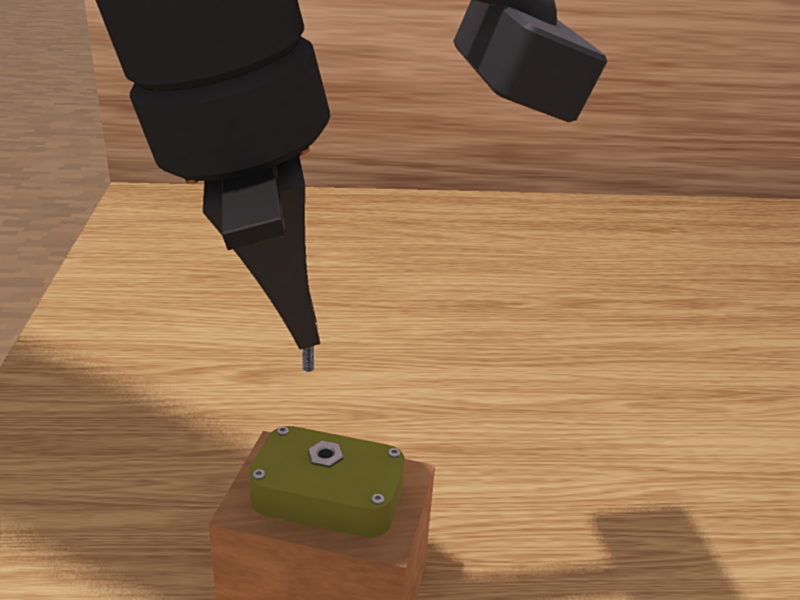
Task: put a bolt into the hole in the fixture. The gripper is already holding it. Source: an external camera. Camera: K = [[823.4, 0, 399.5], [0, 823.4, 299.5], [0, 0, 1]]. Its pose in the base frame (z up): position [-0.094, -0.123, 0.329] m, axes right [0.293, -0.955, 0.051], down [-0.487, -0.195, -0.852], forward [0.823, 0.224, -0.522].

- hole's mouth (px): (325, 452)
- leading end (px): (308, 368)
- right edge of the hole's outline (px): (333, 452)
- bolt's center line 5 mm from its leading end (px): (308, 358)
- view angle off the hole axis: 48.0 degrees
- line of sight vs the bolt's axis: 53.6 degrees
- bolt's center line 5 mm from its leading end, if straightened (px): (308, 358)
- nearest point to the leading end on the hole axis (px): (326, 368)
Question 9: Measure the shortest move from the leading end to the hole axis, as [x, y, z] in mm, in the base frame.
[2.6, -6.7, 0.0]
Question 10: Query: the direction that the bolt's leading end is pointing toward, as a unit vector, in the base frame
[0.00, 0.00, -1.00]
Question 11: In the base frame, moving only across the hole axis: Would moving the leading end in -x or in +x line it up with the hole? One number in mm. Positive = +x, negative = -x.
2.6
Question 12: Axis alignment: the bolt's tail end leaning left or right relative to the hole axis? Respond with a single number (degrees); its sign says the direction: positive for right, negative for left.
0.0
